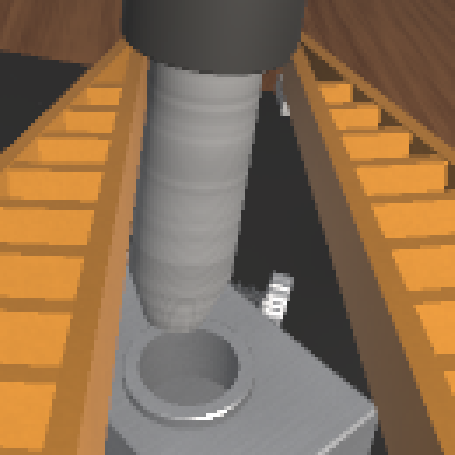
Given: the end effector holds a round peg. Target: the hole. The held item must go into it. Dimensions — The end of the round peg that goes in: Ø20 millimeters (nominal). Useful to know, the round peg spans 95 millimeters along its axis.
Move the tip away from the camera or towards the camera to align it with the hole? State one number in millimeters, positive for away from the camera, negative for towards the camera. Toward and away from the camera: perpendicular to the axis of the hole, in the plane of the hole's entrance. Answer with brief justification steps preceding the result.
Tip at (174, 313), hole at (188, 365)
Gap along the axis ≈ 12.6 mm
Pushed straight in, it lands at (175, 349)
Its miss has a component of 16.3 px away from the camera
Scale that way ≈ 3.77 px/mm
Offset = 16.3 / 3.77 = 4.3 mm
Answer: -4.3

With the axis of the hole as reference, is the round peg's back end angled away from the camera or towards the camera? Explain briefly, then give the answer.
If it were straight, the round peg would be seen about 38° from end-on
It's seen about 51° from end-on
Its back end leans 51 - 38 = 13° away from the camera, so its tip points towards the camera
Answer: Away

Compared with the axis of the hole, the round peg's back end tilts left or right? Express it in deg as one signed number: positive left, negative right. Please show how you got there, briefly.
Tip at (174, 313)
50 mm back along its center line: (202, 94)
If it were straight, that would be at (167, 127)
The difference has a component of 36.7 px right
At about 5.9 px/mm, that's 36.7 / 5.9 = 6.2 mm
Its back end leans asin(6.2 / 50) = 7° that way, so its tip points left
Answer: -7
